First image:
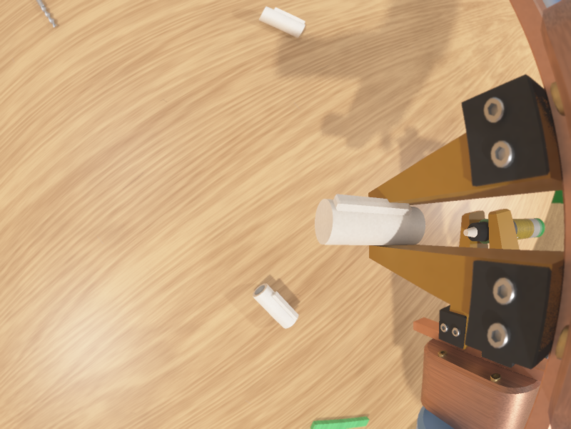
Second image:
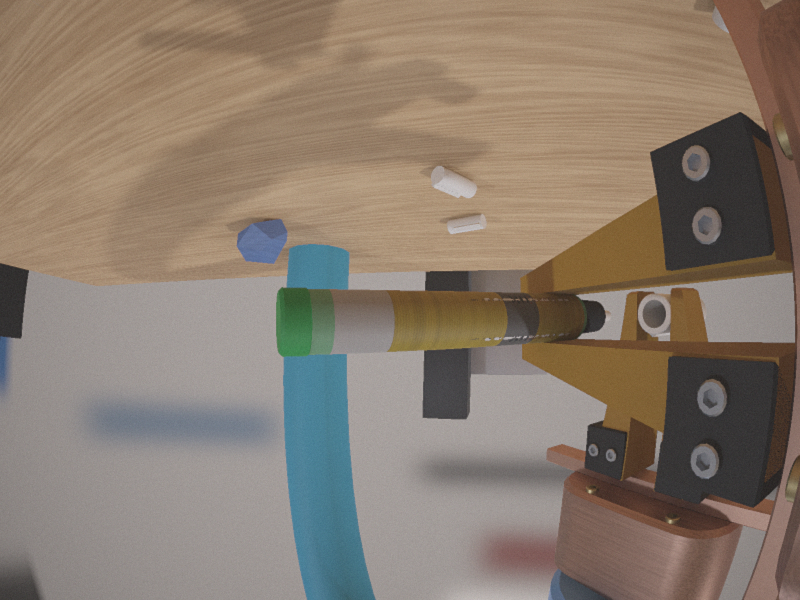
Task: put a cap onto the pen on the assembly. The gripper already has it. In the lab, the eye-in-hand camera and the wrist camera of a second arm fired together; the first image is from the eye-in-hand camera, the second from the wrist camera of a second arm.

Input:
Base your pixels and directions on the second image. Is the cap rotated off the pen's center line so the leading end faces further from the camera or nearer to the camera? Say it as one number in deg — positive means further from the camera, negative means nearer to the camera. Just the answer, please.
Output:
-3
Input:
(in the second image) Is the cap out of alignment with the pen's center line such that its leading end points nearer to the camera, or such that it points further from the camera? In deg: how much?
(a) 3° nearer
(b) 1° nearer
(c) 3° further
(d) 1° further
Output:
a
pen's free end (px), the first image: (465, 232)
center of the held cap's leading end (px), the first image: (413, 226)
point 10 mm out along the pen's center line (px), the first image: (450, 233)
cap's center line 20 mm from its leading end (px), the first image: (363, 223)
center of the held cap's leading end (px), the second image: (654, 313)
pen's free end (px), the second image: (607, 315)
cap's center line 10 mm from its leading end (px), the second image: (667, 313)
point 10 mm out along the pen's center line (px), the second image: (628, 315)
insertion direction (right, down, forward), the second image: [-0.93, -0.01, -0.38]
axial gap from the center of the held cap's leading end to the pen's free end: 0.0296 m
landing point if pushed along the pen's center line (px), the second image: (598, 316)
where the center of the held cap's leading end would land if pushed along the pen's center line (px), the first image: (465, 224)
